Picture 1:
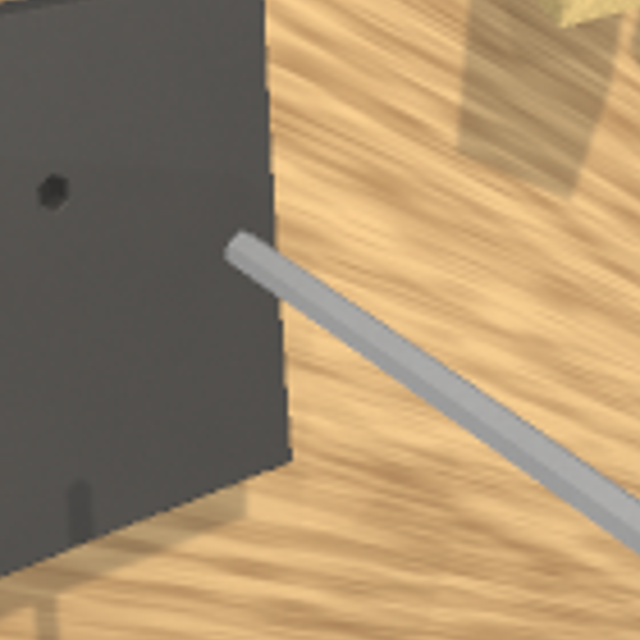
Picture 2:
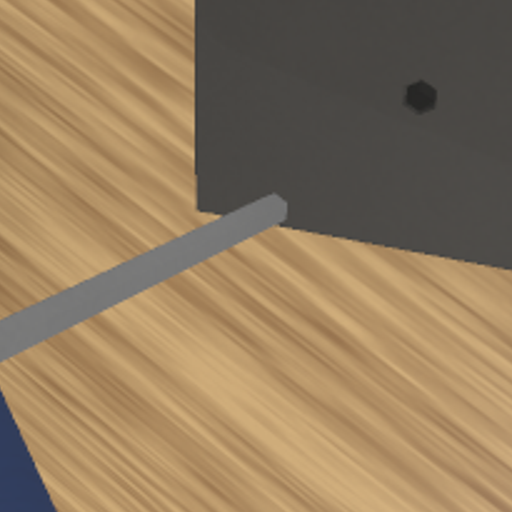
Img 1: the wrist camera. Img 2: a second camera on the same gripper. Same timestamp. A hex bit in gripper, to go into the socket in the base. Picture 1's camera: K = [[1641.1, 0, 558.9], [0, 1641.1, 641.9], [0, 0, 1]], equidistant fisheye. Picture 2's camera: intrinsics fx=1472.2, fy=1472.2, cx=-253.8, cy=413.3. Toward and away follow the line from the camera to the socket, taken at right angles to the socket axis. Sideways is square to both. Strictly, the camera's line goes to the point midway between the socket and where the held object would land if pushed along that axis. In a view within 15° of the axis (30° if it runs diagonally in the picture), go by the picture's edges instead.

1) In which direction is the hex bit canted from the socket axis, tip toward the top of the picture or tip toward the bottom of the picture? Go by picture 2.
Down

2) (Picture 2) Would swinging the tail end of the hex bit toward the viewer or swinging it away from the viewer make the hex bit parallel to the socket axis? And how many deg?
10 degrees away

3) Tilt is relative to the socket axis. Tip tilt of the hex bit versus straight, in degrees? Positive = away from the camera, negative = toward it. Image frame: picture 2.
+10°
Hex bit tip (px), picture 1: [239, 247]
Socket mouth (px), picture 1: [54, 193]
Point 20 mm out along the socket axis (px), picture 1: [170, 227]
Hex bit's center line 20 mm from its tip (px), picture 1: [389, 351]
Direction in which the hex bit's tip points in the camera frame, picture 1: [-0.67, -0.53, 0.52]
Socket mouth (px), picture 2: [419, 97]
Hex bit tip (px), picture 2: [273, 208]
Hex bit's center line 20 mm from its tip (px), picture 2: [169, 259]
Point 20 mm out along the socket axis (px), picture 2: [326, 167]
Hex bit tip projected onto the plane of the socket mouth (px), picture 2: [419, 98]
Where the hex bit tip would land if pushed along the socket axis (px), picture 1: [54, 192]

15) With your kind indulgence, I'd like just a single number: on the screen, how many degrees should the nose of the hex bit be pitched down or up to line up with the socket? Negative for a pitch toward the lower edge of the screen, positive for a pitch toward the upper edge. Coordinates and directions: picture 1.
-11°

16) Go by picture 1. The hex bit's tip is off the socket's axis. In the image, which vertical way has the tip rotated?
Up
